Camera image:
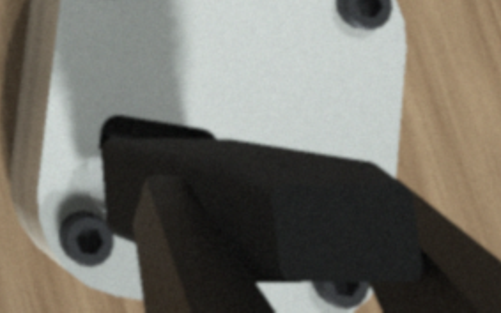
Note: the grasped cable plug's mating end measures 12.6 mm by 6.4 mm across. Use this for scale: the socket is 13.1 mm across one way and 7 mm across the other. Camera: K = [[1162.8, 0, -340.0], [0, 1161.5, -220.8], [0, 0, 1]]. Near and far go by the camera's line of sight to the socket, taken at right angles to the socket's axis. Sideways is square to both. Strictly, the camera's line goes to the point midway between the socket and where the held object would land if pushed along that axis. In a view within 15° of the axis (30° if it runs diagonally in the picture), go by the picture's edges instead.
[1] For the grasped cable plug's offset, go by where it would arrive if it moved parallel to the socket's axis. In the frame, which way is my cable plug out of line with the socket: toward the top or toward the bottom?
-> bottom
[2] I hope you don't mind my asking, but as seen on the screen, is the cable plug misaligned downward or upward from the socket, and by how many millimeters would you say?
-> Downward, 3.0 mm
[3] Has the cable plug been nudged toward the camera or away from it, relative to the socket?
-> Toward it
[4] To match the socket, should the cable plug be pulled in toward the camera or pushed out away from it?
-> Pushed out
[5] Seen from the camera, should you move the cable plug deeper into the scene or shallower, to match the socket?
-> Deeper
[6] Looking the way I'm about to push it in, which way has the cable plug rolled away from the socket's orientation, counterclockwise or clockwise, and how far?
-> Counterclockwise, 9°.
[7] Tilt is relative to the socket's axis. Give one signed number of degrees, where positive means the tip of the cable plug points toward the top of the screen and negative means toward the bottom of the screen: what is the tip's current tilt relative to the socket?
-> -5
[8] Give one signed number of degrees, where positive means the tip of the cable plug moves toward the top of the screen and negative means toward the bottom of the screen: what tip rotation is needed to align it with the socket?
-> 5
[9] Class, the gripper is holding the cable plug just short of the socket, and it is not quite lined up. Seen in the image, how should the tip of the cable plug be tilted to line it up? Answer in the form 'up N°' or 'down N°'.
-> up 5°
